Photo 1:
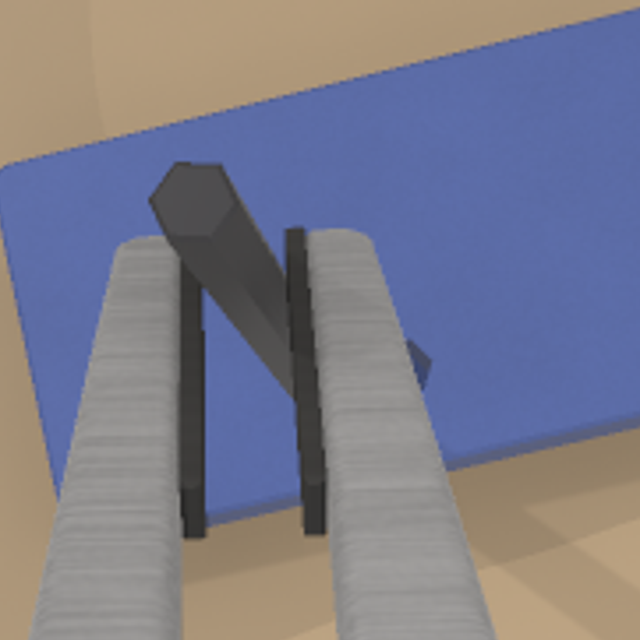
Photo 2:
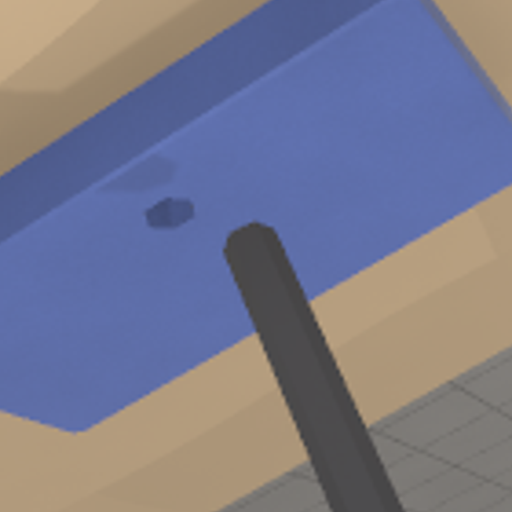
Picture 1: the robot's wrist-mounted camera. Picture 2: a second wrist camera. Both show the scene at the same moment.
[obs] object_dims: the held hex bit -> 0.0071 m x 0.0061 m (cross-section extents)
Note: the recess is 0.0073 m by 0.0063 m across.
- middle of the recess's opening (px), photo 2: (170, 214)
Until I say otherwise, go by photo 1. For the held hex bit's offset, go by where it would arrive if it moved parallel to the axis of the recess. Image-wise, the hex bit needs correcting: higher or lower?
Higher
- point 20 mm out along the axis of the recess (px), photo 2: (204, 338)
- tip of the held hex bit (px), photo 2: (247, 237)
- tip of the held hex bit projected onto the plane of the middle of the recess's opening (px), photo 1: (319, 401)
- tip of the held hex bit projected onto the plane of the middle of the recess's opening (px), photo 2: (226, 169)
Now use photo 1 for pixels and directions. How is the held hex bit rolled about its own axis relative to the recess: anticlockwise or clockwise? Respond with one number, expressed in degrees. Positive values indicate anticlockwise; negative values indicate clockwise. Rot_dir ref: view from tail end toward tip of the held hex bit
-19
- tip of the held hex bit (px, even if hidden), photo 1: (317, 384)
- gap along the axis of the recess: 11.4 mm
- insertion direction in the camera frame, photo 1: [0.14, 0.27, 0.95]
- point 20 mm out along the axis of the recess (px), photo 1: (406, 331)
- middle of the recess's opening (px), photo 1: (402, 367)
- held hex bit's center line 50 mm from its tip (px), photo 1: (253, 289)
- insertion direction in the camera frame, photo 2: [-0.34, -0.80, 0.50]
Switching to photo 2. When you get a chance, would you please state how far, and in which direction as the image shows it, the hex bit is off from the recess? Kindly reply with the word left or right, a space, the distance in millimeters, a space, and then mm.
right 8.6 mm
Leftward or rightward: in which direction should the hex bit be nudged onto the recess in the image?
Leftward
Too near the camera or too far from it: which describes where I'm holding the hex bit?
Too near the camera.
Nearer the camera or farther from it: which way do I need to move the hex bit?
Farther from it.
